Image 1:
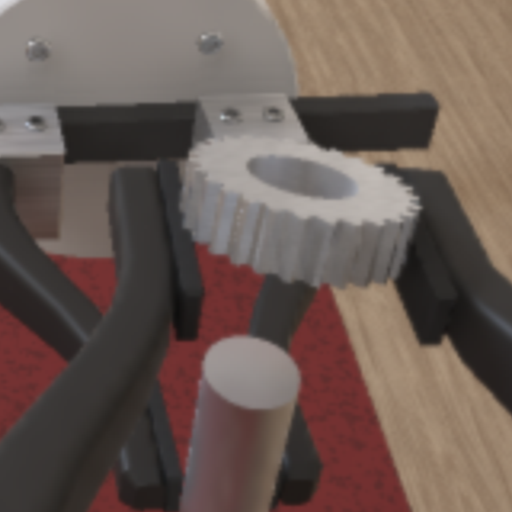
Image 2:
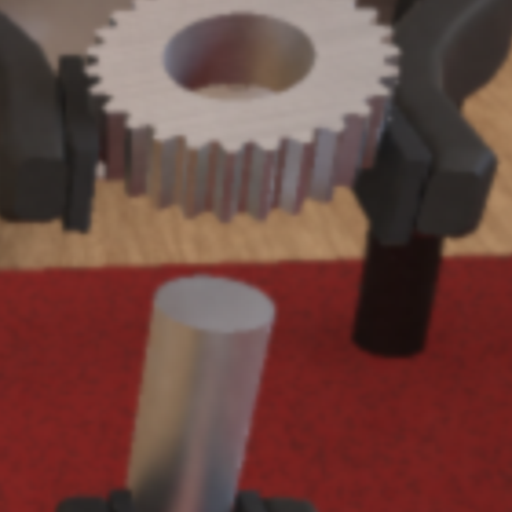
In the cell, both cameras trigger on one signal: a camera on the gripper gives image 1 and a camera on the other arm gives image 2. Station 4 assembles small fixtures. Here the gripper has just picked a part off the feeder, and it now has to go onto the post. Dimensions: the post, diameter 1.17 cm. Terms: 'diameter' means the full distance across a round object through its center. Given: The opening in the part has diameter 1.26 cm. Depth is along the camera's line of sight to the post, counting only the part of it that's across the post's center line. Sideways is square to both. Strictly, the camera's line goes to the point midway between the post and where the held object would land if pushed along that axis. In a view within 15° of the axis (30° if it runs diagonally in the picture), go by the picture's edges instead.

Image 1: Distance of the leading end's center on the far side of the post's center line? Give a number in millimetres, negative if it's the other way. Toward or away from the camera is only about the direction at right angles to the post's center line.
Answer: +3.9
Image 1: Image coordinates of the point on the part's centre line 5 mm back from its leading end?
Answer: (297, 196)
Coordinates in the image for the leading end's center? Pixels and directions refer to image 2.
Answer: (230, 126)
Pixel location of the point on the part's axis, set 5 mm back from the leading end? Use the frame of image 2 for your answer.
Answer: (235, 80)
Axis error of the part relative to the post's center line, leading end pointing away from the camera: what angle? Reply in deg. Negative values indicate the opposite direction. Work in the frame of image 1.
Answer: -18
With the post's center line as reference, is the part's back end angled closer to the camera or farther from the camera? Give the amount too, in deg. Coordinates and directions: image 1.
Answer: farther, 18 degrees
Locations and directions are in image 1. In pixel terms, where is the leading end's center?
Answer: (287, 235)
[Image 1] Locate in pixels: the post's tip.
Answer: (251, 371)
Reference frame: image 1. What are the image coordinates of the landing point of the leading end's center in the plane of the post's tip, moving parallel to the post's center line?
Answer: (263, 351)
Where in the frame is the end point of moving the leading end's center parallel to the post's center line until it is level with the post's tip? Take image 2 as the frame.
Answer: (197, 318)
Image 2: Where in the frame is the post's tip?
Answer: (214, 303)
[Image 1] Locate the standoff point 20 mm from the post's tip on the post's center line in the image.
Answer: (275, 253)
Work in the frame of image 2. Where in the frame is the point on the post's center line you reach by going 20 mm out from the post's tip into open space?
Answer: (249, 111)
